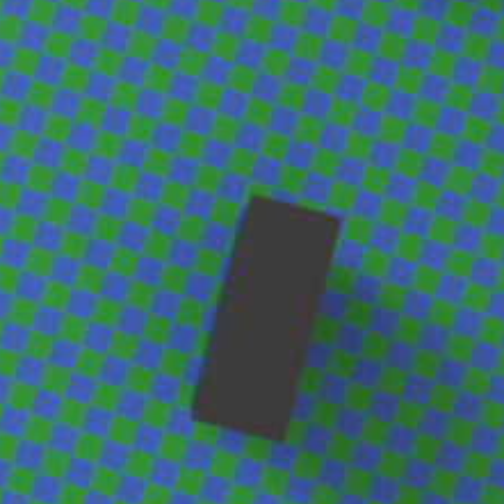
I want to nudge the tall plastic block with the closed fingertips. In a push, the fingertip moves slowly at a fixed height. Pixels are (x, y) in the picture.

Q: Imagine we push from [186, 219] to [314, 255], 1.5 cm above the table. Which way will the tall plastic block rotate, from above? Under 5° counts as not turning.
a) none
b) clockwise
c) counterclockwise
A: b
